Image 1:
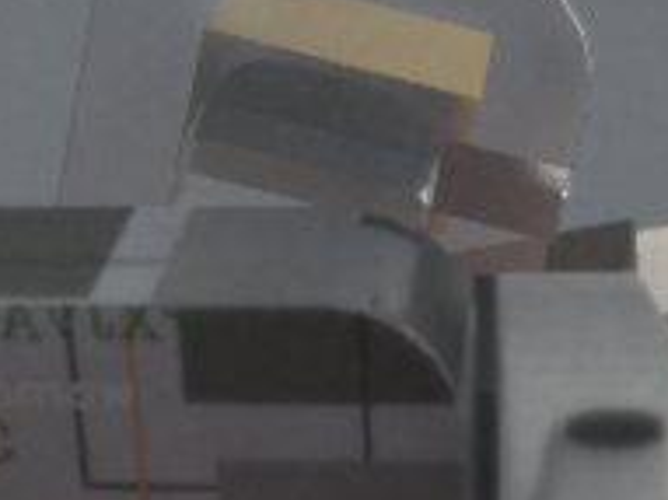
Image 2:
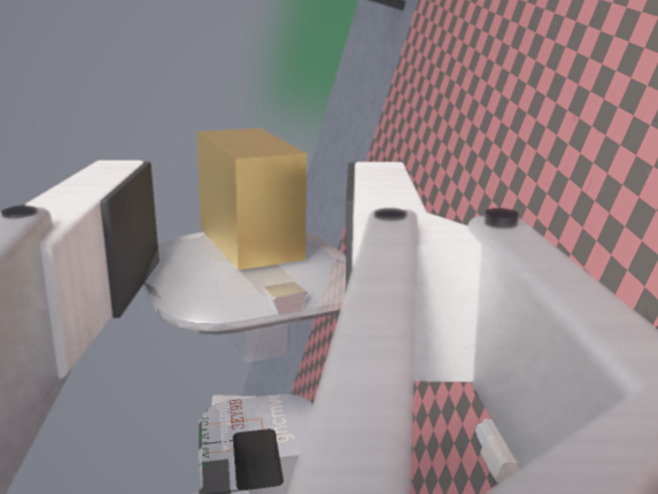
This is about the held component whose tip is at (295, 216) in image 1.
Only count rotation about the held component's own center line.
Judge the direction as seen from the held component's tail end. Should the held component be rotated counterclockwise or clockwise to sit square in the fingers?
Clockwise
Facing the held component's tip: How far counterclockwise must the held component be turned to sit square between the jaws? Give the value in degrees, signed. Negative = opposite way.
27.2
